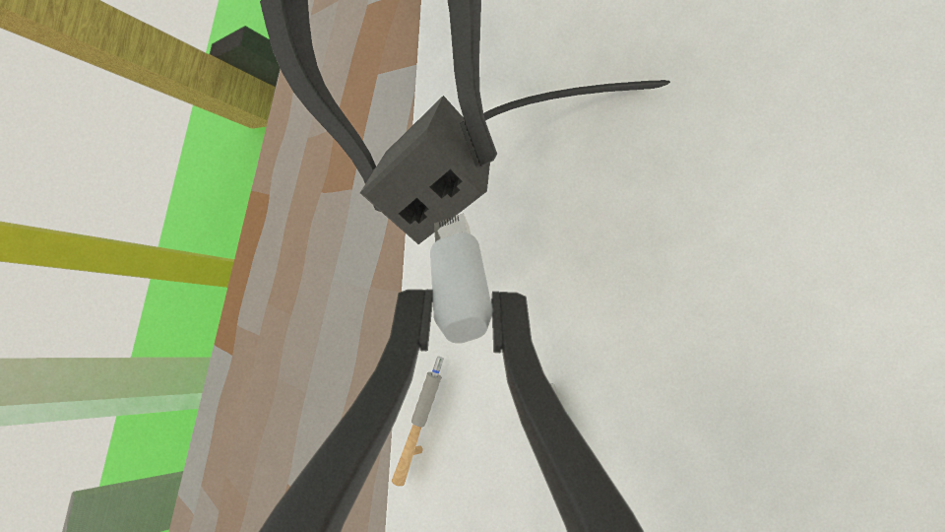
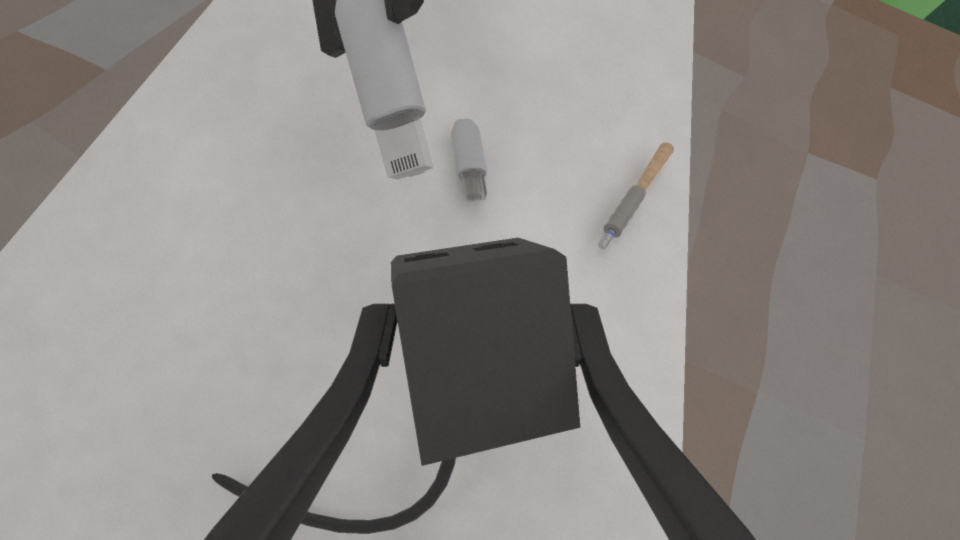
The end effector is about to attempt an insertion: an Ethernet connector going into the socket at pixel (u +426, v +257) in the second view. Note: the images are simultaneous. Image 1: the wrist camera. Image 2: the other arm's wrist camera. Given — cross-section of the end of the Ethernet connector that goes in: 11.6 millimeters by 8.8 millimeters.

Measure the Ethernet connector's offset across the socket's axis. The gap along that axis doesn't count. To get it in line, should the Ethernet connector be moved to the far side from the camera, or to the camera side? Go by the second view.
To the camera side, 7.0 mm.
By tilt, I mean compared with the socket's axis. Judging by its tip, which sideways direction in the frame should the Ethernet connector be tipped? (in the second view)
Left
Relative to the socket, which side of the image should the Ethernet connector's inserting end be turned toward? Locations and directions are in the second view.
Left
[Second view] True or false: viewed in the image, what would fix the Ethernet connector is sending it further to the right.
True
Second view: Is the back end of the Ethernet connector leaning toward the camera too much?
No
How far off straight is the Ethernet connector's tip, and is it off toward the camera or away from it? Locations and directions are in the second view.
8.8°, toward the camera
